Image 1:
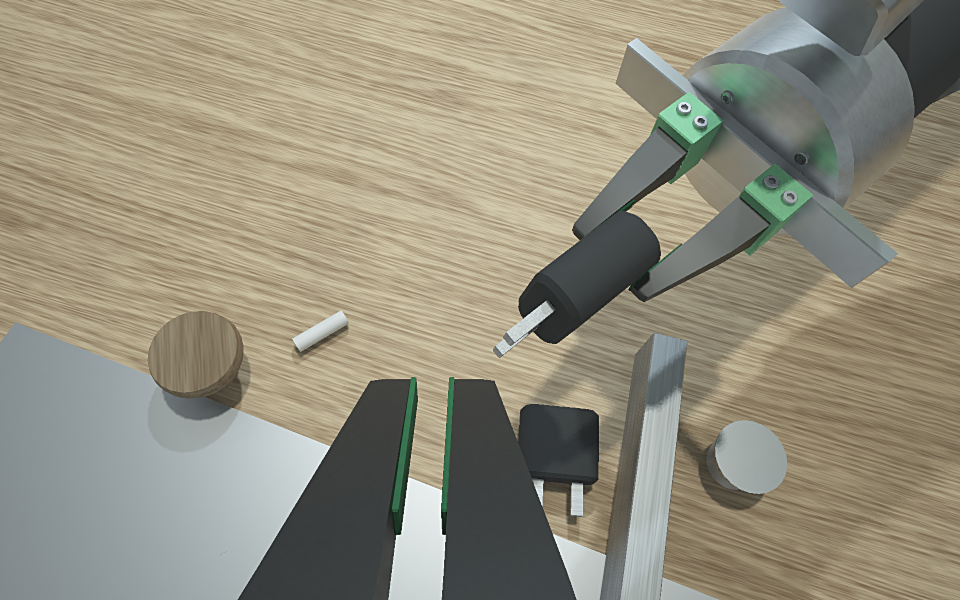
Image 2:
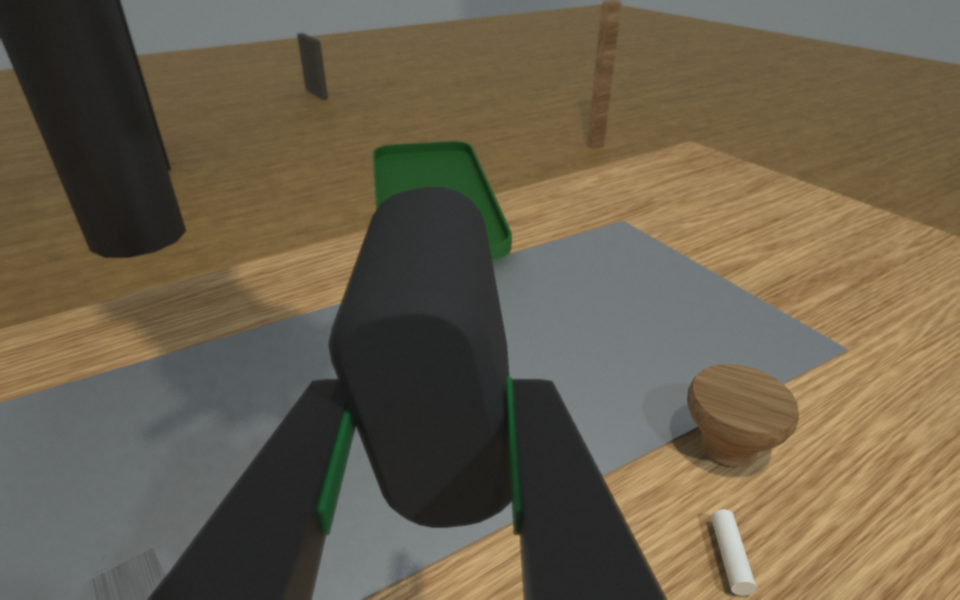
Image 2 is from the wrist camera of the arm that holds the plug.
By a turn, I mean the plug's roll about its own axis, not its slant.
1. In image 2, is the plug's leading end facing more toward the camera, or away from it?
Away
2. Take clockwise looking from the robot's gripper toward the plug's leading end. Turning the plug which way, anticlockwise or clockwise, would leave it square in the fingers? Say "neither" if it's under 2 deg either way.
Clockwise
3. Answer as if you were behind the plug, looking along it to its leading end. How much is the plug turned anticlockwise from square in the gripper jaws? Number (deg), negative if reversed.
9.8
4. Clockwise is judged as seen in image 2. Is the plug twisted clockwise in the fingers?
No
